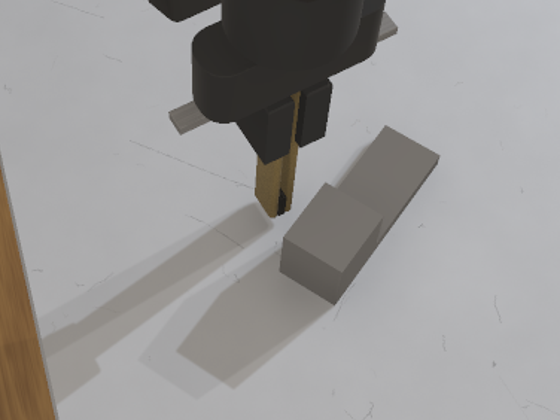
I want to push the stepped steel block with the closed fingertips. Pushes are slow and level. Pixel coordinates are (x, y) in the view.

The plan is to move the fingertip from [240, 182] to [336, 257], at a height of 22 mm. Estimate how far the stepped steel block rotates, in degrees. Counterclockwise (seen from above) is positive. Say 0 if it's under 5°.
31
